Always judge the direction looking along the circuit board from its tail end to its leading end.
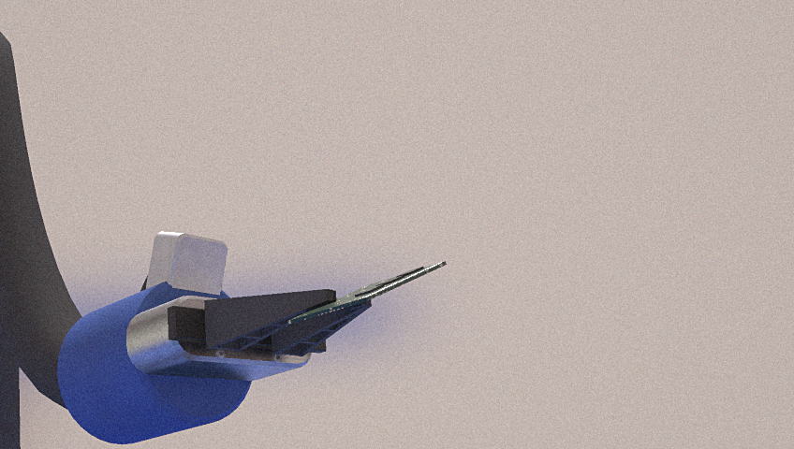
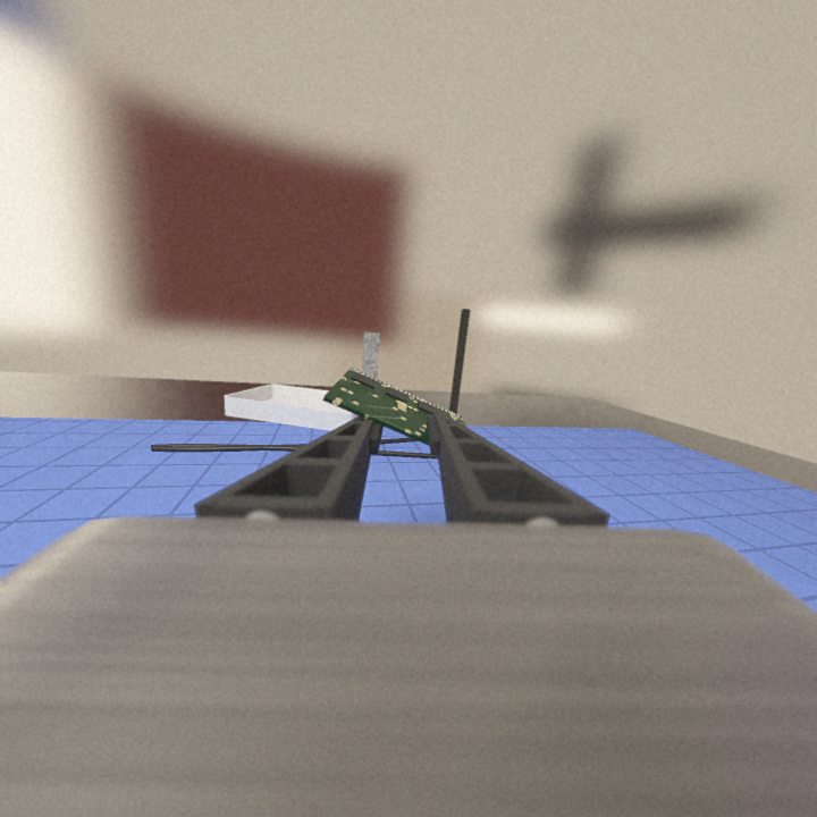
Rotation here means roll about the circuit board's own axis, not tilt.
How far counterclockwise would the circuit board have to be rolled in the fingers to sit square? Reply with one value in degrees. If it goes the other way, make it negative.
23
